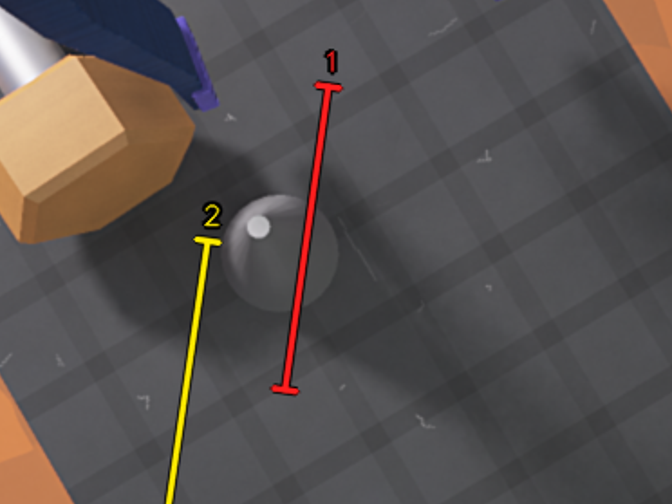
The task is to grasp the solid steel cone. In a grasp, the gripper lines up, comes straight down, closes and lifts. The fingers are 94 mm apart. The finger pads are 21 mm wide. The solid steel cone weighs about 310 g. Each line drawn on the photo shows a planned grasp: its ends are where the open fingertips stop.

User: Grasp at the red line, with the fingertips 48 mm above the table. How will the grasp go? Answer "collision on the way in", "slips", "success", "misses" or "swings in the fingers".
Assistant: success
